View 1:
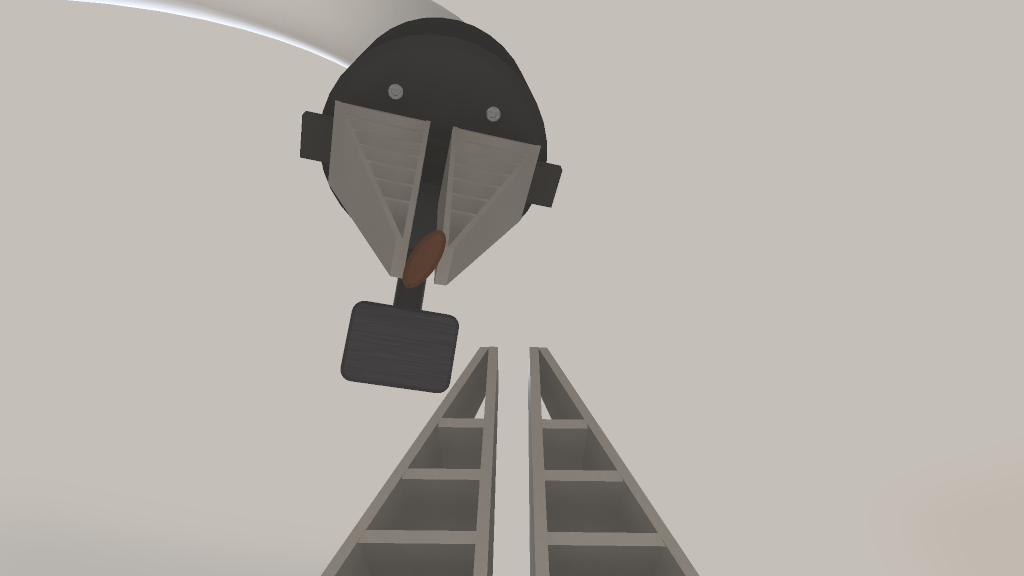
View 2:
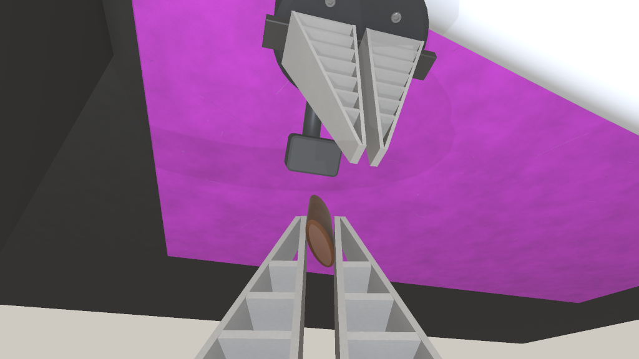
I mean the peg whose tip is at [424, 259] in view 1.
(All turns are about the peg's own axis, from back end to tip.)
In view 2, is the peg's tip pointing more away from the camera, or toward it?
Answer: away
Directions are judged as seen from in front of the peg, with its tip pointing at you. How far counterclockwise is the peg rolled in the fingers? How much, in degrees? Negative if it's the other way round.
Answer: -23
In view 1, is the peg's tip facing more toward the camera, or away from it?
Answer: toward
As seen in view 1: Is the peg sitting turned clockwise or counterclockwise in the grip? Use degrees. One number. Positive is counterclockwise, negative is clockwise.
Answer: -23
